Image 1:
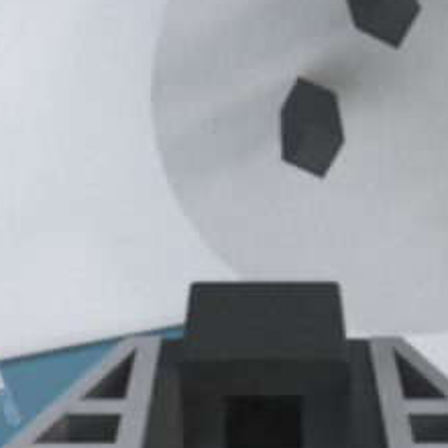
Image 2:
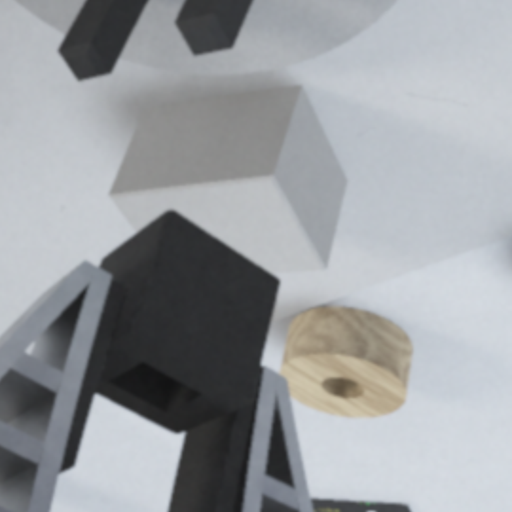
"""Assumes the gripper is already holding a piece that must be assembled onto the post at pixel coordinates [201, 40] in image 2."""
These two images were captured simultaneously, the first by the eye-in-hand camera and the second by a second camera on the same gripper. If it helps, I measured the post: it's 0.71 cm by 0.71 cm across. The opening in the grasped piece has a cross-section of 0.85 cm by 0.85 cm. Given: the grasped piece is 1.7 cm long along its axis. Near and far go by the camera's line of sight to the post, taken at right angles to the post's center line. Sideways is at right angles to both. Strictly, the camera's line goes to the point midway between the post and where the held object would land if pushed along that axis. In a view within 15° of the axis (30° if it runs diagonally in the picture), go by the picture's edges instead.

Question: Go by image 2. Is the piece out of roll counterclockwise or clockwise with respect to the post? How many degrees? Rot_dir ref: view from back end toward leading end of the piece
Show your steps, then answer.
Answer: Across its leading end, its midline runs from (133, 233) to (243, 302)
Matched to the post, that would run from (155, 225) to (220, 308)
So it's rolled about 26° counterclockwise
Final answer: Counterclockwise, 26 deg

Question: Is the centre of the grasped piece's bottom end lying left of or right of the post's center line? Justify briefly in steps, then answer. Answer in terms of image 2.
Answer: Leading end at (189, 268), post at (201, 40)
Gap along the axis ≈ 40.8 mm
Pushed straight on, it lands at (267, 44)
Its miss has a component of 62.7 px right
Scale that way ≈ 6.51 px/mm
Offset = 62.7 / 6.51 = 9.6 mm
Final answer: Right

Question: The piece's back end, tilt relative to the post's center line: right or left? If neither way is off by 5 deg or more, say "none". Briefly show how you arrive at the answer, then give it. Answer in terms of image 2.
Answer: Leading end at (189, 268)
10 mm back along its center line: (168, 338)
If it were straight, that would be at (168, 338)
The difference has a component of 0.0 px left
At about 8.28 px/mm, that's 0.0 / 8.28 = 0.0 mm
Its back end leans asin(0.0 / 10) = 0° that way
Final answer: none

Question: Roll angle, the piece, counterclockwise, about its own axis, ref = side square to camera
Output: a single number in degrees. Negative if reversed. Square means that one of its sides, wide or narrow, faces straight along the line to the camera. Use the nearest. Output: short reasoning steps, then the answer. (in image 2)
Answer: Across its leading end, its midline runs from (133, 233) to (243, 302)
Square to the camera, that would run from (123, 247) to (254, 289)
So it's rolled about 25° clockwise
Final answer: -25
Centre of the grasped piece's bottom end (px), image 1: (264, 343)
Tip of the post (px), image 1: (313, 154)
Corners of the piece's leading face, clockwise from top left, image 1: (188, 279), (340, 279), (335, 403), (194, 403)
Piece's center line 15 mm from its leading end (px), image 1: (264, 418)
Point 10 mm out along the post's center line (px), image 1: (316, 180)
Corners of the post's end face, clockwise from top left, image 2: (182, 32), (207, 27), (220, 49), (194, 54)
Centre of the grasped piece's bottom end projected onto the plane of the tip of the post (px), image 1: (264, 200)
